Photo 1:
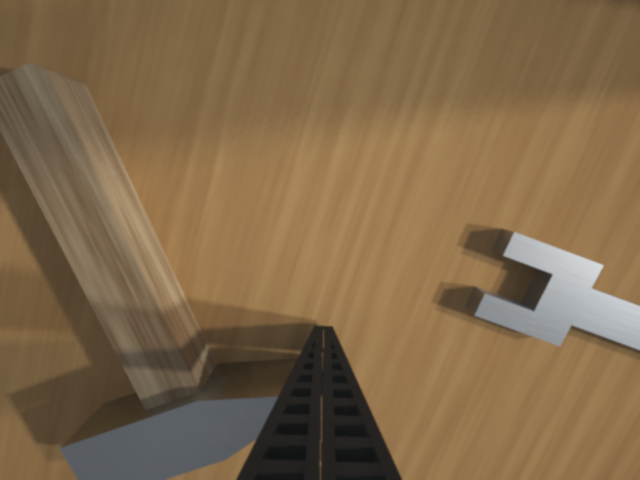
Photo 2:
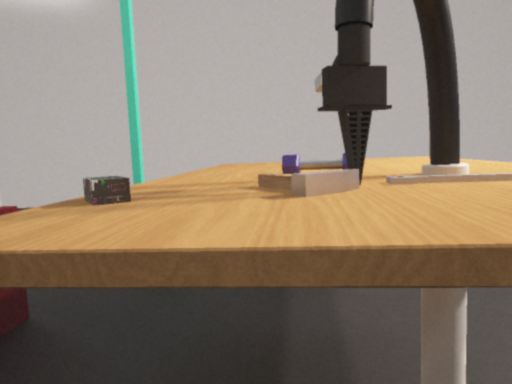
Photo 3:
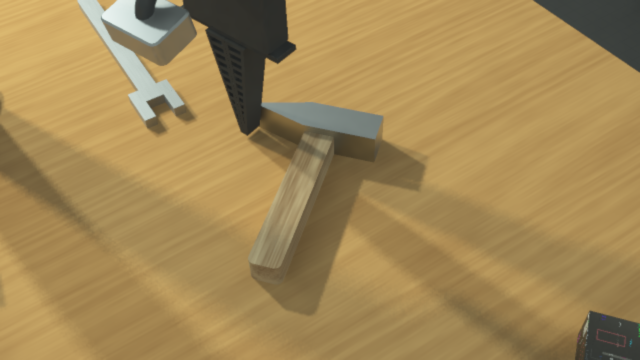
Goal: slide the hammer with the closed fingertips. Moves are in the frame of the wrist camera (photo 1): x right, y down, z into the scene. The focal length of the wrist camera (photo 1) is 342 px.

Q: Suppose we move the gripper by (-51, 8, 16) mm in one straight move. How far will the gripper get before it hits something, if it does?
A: About 3 mm
